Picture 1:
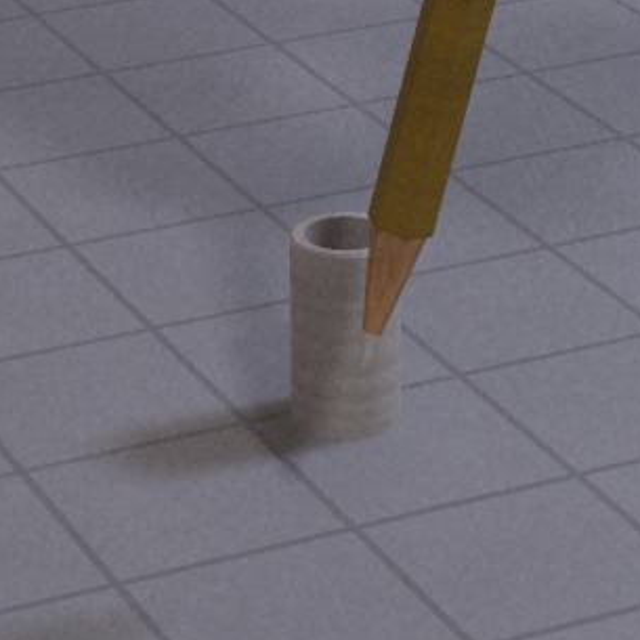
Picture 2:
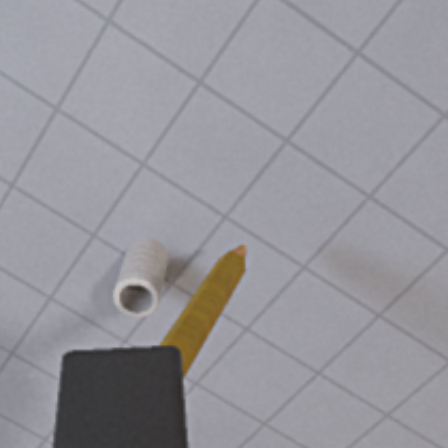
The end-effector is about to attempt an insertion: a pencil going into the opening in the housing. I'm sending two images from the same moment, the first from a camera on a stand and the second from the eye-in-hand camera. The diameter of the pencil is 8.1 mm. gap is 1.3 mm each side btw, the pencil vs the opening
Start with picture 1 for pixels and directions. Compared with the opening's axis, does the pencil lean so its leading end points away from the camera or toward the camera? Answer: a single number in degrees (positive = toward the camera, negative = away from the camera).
4
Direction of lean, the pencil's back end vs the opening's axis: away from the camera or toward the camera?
away
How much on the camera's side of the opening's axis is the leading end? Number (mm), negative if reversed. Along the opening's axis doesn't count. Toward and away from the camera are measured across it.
39.1
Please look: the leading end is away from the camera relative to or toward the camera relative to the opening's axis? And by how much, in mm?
39.1 mm toward
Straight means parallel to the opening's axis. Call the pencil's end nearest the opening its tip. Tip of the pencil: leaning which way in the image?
Left
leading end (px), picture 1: (363, 365)
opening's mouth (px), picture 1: (345, 233)
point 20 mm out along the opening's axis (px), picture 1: (345, 89)
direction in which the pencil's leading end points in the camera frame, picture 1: [-0.22, 0.93, 0.30]
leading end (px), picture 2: (245, 243)
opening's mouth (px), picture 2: (136, 298)
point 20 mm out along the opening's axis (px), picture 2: (126, 336)
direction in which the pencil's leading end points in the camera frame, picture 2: [0.33, -0.38, 0.87]
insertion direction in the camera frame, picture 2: [0.15, -0.55, 0.82]
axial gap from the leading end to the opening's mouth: 0.3 mm
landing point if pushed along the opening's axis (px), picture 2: (245, 243)
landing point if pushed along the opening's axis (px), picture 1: (363, 367)
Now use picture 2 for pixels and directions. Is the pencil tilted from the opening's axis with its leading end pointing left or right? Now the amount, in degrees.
12° right
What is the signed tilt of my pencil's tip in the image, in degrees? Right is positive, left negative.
12°
